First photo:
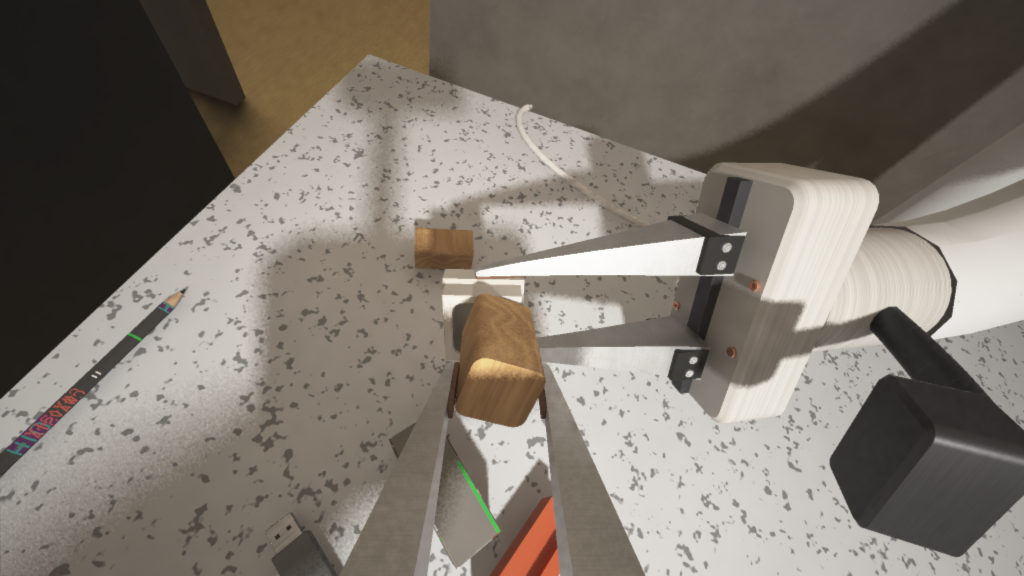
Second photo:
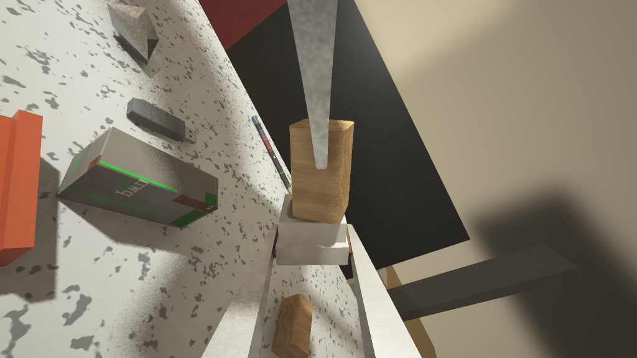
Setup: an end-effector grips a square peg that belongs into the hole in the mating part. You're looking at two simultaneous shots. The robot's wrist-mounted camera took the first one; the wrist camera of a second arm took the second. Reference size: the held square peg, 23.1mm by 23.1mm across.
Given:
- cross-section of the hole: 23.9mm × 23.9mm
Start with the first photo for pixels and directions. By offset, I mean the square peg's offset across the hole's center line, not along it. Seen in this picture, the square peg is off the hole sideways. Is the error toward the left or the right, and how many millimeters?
Toward the right, 6 mm

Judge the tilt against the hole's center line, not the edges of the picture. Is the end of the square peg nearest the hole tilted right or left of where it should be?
left

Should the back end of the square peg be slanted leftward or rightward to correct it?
It should be slanted leftward.

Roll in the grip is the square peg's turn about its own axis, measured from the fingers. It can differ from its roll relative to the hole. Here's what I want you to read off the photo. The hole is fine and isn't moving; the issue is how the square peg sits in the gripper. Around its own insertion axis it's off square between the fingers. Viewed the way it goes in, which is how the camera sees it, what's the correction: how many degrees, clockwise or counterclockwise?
20 degrees counterclockwise

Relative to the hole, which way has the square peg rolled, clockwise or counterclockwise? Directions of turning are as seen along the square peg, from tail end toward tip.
clockwise

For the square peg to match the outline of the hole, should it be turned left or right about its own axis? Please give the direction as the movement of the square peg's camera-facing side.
left

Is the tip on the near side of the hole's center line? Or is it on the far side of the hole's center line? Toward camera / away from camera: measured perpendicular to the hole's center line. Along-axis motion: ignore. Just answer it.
near side
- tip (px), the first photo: (496, 324)
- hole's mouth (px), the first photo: (482, 330)
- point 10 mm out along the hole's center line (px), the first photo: (480, 344)
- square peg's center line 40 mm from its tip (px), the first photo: (500, 393)
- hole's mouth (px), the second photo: (312, 206)
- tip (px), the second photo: (321, 207)
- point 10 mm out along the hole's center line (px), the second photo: (312, 188)
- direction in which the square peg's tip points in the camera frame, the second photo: [-0.01, 0.92, 0.40]
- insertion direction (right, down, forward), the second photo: [-0.01, 0.93, 0.36]
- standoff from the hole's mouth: 2 mm
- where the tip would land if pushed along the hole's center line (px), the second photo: (321, 211)
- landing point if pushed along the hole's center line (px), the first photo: (496, 321)
